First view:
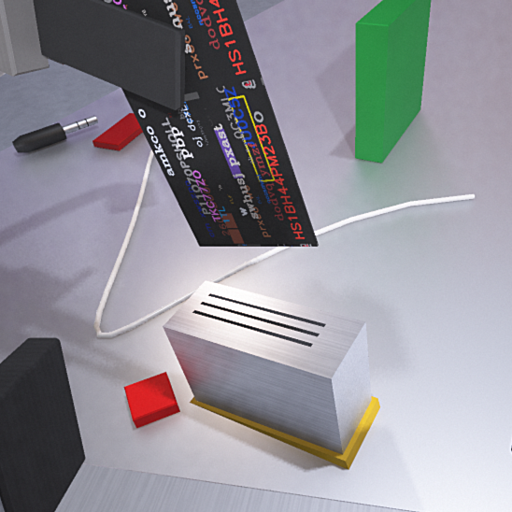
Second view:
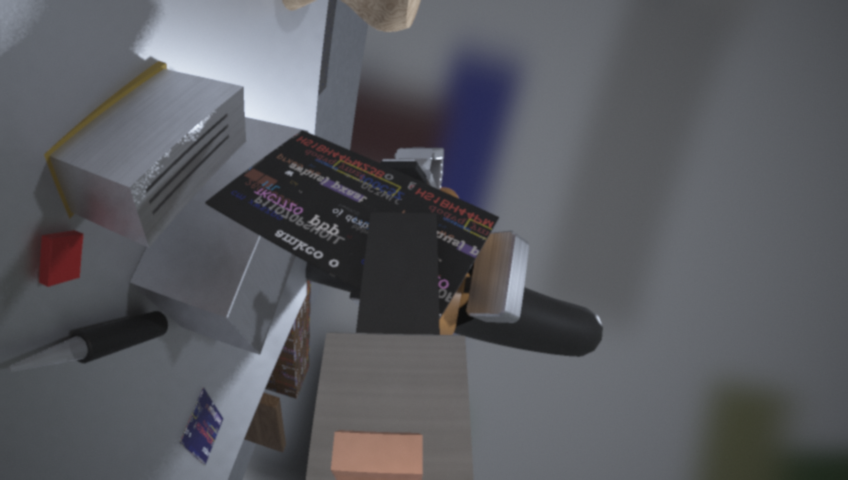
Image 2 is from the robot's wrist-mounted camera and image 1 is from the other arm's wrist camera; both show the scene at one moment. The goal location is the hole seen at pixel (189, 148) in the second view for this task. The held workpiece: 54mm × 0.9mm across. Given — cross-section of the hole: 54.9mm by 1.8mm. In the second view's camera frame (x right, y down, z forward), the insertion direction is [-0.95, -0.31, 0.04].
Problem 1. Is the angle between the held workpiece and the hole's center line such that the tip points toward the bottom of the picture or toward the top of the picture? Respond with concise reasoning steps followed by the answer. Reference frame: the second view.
Tip at (257, 162)
50 mm back along its center line: (371, 218)
If it were straight, that would be at (384, 202)
The difference has a component of 18.7 px toward the bottom of the picture
At about 2.98 px/mm, that's 18.7 / 2.98 = 6.3 mm
Its back end leans asin(6.3 / 50) = 7° that way, so its tip points toward the top of the picture
=> Up
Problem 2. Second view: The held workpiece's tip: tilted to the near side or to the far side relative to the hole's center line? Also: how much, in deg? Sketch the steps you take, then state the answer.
If it were straight, the held workpiece would be seen about 65° from end-on
It's seen about 55° from end-on
Its back end leans 65 - 55 = 10° to the near side, so its tip points to the far side
=> Far side, 10°
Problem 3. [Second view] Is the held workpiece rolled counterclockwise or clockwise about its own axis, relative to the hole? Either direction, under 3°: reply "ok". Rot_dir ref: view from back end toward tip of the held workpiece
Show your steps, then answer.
Across its tip, its midline runs from (207, 200) to (299, 132)
Matched to the hole, that would run from (207, 200) to (299, 132)
So it's rolled about 0°
=> ok
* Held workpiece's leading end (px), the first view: (254, 246)
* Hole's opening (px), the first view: (263, 309)
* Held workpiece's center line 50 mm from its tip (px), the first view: (195, 106)
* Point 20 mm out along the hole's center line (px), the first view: (253, 269)
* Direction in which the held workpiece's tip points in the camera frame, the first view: [0.29, 0.75, 0.59]
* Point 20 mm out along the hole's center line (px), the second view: (230, 161)
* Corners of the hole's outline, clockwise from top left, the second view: (146, 188), (226, 113), (226, 116), (147, 192)
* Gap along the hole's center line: 30.4 mm
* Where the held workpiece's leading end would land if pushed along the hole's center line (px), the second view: (192, 143)
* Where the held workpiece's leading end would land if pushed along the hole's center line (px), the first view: (269, 308)
